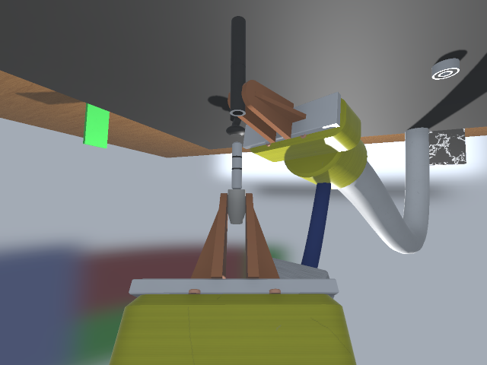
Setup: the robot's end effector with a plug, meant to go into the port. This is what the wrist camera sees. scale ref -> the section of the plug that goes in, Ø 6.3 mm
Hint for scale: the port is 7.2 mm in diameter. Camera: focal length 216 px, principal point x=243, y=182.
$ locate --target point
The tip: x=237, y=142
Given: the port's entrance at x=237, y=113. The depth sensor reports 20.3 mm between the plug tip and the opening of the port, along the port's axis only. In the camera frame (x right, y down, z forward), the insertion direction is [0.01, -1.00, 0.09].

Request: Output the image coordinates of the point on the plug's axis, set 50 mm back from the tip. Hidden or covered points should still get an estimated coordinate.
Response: x=236, y=222
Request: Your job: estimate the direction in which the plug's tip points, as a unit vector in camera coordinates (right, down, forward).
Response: [0.01, -1.00, 0.09]
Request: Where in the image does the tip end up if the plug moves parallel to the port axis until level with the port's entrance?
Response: x=237, y=112
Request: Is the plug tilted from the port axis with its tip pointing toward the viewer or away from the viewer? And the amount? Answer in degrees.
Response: 0°
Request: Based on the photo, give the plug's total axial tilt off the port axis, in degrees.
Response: 0°
